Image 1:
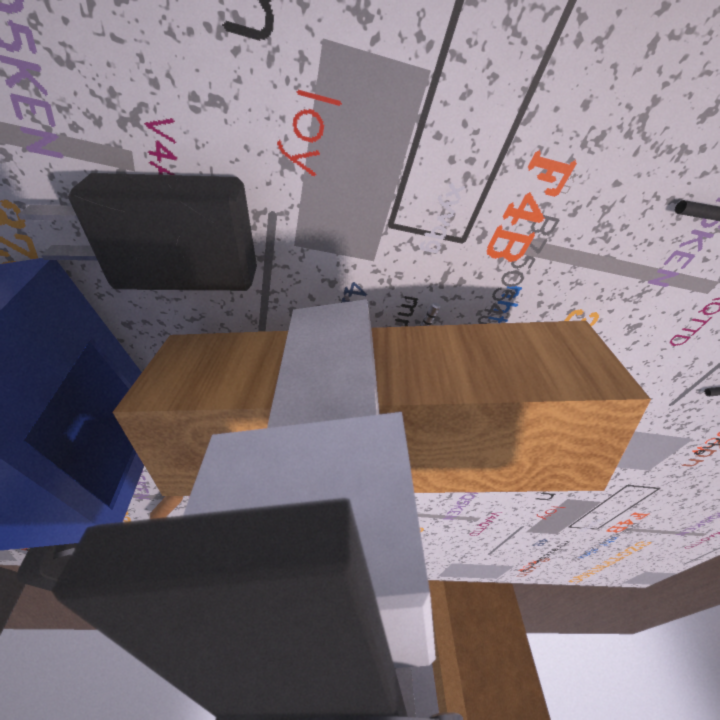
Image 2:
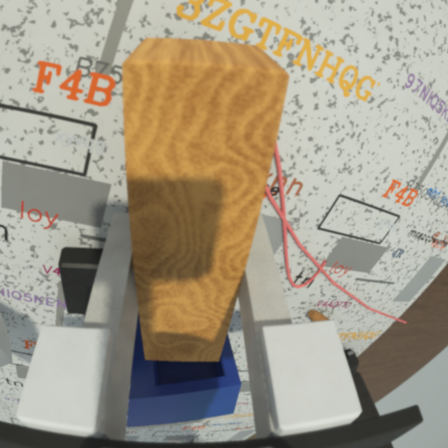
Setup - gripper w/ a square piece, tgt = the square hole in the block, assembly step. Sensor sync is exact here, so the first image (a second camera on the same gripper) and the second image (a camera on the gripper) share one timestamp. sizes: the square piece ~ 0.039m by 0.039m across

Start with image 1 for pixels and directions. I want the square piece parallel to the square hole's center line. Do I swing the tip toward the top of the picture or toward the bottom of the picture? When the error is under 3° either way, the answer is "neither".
down

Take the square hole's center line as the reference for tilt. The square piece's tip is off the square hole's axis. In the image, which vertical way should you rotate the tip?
Down

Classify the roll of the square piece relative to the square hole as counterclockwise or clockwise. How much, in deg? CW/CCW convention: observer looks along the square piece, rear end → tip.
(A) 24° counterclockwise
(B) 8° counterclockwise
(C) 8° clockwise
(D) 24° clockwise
C

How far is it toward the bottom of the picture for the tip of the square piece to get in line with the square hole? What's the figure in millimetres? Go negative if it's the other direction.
1

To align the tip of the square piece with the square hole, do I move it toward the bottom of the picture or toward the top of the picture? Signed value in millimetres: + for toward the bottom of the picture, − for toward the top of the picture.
1

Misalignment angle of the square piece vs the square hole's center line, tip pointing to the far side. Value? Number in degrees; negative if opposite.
-1

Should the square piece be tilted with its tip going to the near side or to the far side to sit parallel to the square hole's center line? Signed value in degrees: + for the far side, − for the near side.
1

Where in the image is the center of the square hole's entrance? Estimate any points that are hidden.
[102, 423]

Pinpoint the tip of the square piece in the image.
[164, 413]

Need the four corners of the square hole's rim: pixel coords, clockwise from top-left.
[92, 341], [151, 412], [111, 506], [27, 439]

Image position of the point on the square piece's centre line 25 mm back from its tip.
[235, 411]

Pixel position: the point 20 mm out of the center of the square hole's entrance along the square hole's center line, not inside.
[156, 416]

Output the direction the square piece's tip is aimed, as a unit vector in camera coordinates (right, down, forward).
[-1.00, 0.03, 0.05]

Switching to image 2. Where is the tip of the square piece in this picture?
[182, 330]

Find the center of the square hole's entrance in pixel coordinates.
[185, 351]

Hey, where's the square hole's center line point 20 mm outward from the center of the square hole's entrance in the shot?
[183, 334]

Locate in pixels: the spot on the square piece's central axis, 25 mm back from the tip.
[183, 306]

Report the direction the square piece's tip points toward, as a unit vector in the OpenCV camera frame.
[-0.08, 0.77, 0.63]

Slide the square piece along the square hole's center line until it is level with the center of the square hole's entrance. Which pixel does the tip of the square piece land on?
[183, 350]

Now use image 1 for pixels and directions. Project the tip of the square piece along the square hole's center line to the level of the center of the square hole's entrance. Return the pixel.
[101, 420]
